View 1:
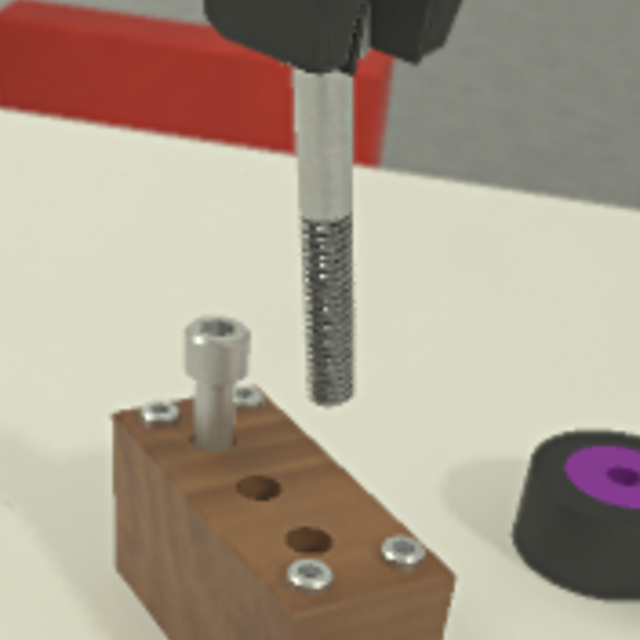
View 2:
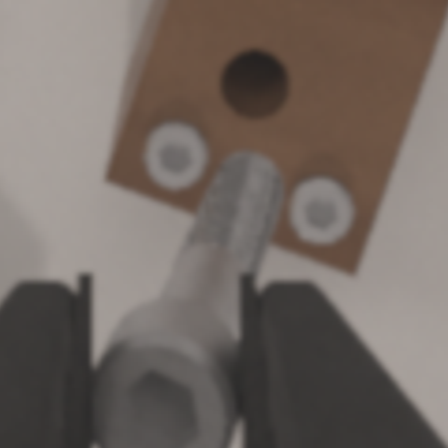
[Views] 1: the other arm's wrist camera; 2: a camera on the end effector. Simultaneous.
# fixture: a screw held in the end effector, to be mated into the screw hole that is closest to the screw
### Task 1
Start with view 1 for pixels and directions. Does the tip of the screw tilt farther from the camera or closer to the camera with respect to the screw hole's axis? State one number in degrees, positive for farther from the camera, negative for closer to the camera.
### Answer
4

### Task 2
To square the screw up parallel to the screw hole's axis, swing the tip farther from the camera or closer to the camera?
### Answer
closer

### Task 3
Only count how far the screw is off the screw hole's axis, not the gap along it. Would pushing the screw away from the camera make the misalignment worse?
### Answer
No

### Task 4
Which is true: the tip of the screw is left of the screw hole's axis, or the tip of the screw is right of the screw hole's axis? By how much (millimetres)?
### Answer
right, 0.6 mm

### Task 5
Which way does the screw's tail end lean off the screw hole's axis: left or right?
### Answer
left
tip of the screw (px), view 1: (330, 395)
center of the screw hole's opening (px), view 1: (309, 540)
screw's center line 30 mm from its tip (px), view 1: (323, 117)
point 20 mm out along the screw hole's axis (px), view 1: (325, 398)
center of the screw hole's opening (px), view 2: (255, 84)
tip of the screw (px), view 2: (249, 187)
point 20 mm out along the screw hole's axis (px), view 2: (256, 168)
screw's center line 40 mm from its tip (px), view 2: (163, 403)
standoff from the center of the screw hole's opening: 21.1 mm
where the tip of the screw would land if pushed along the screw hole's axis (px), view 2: (249, 96)
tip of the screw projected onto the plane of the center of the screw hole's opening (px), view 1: (312, 545)
